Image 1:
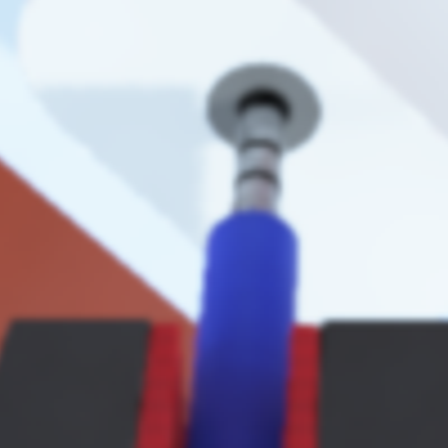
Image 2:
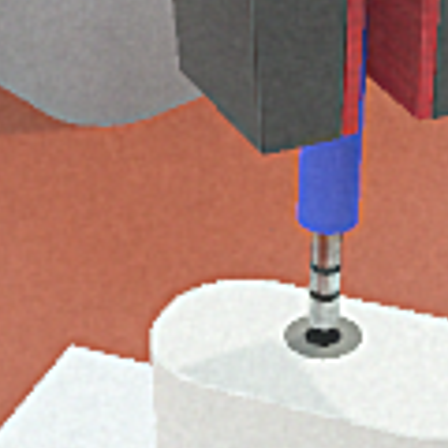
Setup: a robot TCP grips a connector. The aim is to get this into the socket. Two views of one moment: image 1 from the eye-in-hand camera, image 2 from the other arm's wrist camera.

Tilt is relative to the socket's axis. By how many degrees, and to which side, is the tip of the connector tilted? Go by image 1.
2° to the left
